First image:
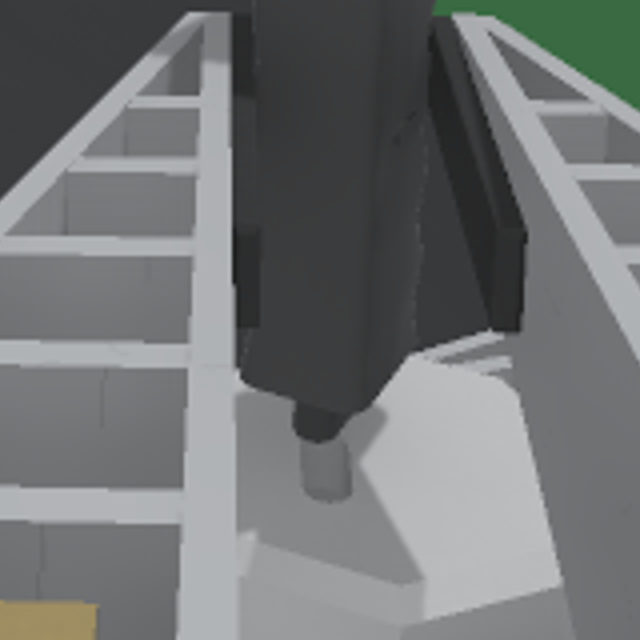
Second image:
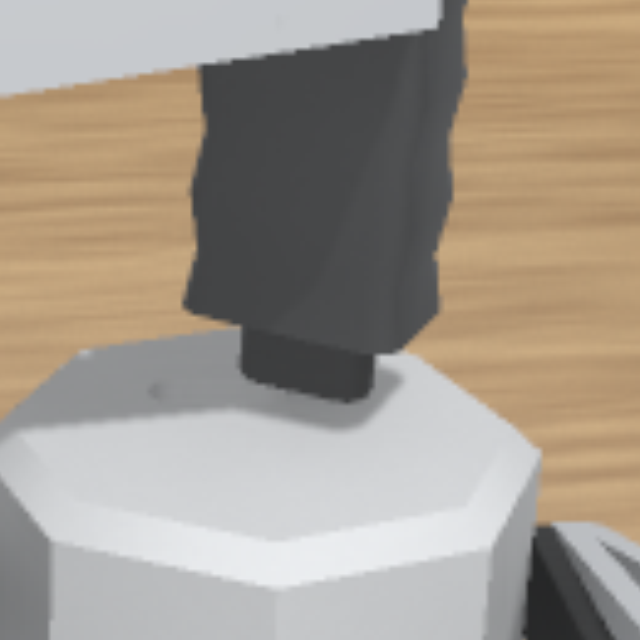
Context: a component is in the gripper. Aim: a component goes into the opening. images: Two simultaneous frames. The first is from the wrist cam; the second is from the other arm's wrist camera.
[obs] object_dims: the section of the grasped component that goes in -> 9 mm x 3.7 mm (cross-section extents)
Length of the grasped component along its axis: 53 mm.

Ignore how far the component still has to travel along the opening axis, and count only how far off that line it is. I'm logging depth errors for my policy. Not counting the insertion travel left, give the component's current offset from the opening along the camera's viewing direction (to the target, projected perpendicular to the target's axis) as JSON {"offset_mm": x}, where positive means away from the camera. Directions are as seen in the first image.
{"offset_mm": 5.5}
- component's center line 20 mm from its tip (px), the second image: [331, 85]
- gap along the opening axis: 1.0 mm

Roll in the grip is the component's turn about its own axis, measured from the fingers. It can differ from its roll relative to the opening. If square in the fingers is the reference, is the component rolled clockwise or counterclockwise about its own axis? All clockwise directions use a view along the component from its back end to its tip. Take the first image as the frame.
clockwise
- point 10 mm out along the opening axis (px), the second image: [224, 248]
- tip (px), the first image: [327, 416]
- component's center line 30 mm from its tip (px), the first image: [343, 75]
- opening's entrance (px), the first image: [325, 466]
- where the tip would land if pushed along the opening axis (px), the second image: [304, 396]

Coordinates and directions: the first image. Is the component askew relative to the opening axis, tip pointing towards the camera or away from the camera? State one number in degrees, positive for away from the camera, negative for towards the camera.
-2

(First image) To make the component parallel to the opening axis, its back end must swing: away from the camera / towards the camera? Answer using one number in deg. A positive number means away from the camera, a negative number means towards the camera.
-2
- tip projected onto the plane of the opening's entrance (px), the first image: [327, 426]
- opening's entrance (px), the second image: [219, 391]
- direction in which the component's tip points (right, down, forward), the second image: [-0.05, 0.93, 0.36]
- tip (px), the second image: [304, 382]

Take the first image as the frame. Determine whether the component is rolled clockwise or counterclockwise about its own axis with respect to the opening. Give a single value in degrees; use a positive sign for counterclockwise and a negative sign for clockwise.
-26

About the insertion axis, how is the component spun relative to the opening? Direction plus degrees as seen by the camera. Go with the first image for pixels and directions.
CW 26°
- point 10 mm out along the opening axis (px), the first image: [330, 355]

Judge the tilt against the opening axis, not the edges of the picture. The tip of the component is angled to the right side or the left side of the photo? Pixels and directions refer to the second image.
It is angled to the left side.

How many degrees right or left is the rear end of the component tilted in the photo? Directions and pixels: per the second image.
2° right.
